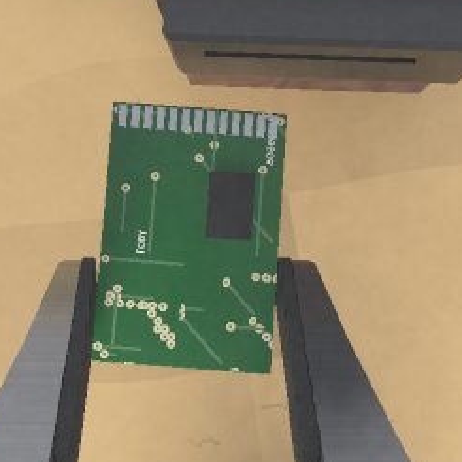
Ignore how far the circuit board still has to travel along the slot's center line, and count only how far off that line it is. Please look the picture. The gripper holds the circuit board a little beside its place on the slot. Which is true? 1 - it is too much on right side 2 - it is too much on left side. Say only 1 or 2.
2
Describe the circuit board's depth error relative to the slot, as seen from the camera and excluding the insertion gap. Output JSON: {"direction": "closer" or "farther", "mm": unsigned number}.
{"direction": "farther", "mm": 17.7}
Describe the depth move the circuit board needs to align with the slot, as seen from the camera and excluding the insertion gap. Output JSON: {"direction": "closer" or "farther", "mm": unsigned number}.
{"direction": "closer", "mm": 17.7}
